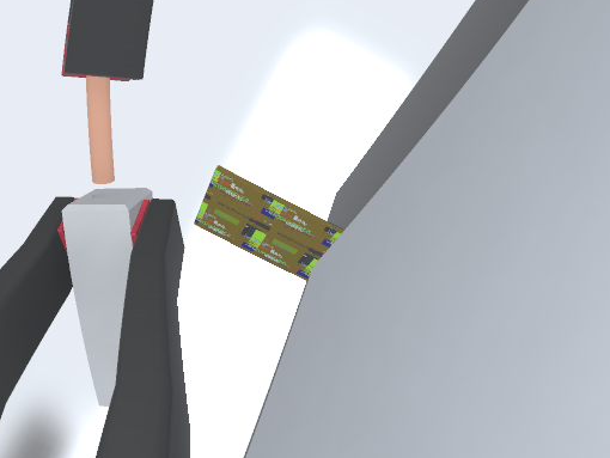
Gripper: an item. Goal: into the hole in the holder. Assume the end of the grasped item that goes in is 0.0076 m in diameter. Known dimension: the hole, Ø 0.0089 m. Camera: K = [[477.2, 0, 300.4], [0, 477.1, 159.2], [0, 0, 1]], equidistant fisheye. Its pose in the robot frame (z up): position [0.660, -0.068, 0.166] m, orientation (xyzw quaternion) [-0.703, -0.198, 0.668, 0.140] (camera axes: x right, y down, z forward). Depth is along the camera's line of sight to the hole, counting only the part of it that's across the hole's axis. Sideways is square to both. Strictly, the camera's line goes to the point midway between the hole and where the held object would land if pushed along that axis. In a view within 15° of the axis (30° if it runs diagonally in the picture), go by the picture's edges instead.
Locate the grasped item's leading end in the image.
(103, 180)

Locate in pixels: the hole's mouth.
(104, 195)

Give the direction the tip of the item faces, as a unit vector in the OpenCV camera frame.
[-0.05, 0.96, 0.29]

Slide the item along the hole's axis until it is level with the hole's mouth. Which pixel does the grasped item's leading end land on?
(104, 195)

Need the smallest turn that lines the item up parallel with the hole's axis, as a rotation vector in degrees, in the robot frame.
[4, -4, 7]

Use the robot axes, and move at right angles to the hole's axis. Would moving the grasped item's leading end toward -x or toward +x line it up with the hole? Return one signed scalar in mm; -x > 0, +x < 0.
0

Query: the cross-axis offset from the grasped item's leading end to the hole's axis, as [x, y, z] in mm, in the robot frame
[0.4, 0.1, -0.1]

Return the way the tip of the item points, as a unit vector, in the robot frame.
[-0.20, -0.89, -0.42]

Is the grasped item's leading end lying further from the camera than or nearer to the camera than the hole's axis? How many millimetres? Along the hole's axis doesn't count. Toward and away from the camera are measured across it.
0 mm

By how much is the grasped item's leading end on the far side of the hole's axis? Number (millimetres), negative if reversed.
0

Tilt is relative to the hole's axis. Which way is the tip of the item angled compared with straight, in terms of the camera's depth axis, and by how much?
Away from the camera, 9.4°

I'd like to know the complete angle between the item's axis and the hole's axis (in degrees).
9.4
